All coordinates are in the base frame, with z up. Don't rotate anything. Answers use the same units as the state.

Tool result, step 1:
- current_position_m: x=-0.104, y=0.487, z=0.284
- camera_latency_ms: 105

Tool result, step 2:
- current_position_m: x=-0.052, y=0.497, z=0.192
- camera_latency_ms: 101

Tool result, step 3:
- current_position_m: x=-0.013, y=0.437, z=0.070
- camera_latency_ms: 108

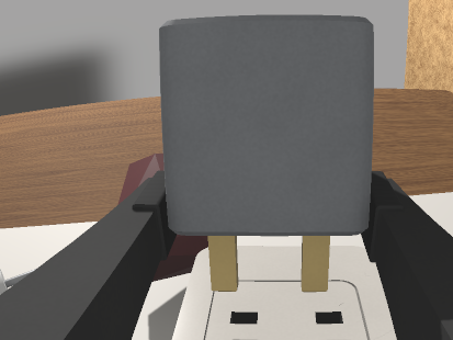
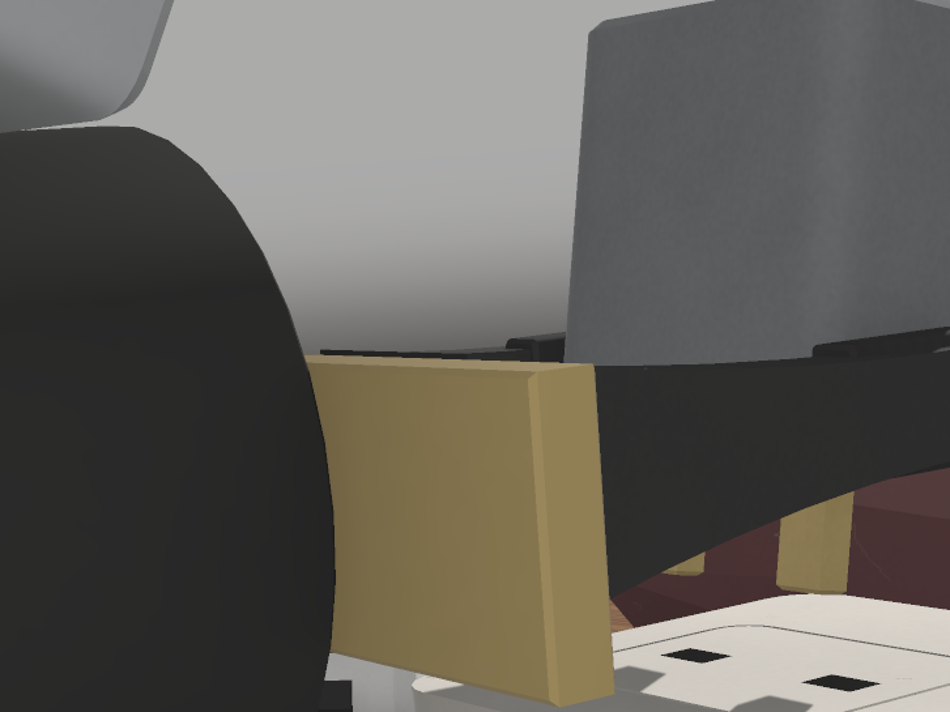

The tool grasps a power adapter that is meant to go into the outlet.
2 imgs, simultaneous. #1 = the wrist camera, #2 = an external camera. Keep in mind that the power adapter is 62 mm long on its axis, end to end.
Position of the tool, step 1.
x=-0.104, y=0.487, z=0.284

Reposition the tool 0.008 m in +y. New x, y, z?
x=-0.013, y=0.445, z=0.070

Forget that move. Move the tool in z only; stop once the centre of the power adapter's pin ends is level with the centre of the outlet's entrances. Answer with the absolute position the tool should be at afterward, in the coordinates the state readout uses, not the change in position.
x=-0.013, y=0.437, z=0.061
